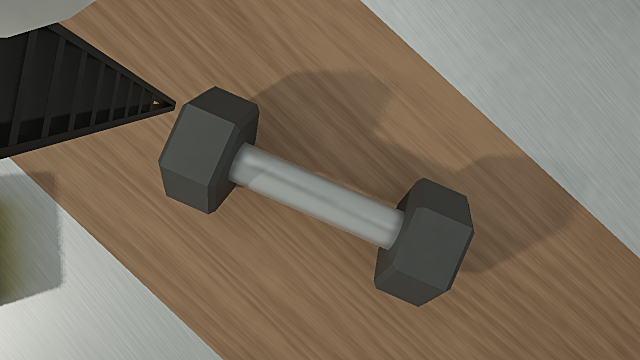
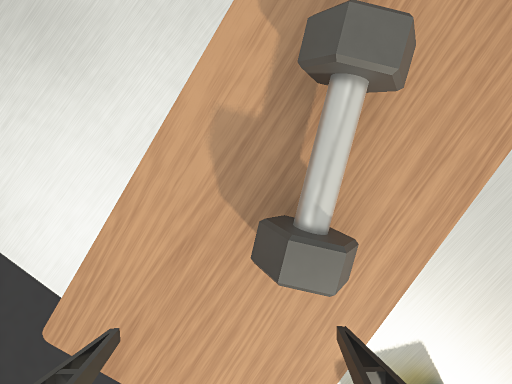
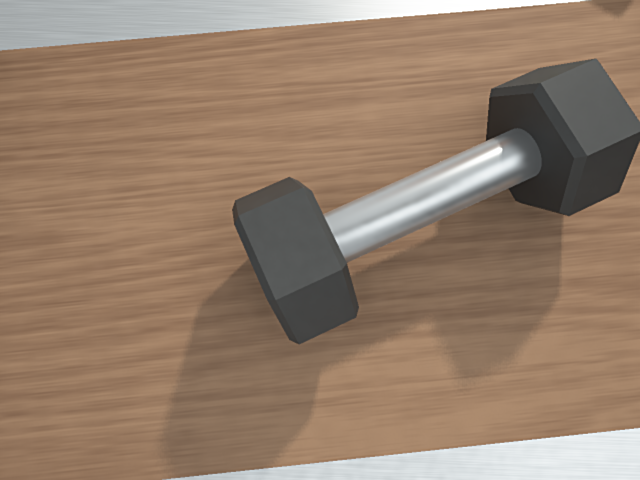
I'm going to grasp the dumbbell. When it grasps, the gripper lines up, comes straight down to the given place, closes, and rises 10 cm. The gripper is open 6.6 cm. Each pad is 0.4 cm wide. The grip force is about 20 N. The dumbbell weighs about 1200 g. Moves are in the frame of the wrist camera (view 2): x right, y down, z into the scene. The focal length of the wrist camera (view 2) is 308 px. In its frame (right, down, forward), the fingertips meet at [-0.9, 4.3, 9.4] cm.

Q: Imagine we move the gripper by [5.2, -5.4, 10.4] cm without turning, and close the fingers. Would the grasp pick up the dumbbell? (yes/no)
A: no

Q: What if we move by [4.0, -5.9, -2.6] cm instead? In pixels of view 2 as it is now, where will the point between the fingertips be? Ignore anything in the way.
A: [400, 121]

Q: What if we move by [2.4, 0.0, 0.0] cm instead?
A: [305, 333]

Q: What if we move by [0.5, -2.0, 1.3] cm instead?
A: [246, 258]

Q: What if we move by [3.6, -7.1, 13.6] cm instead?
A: [292, 154]

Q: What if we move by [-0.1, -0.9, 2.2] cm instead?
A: [230, 283]

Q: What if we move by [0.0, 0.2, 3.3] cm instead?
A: [235, 301]

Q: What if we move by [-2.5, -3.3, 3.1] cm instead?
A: [174, 218]
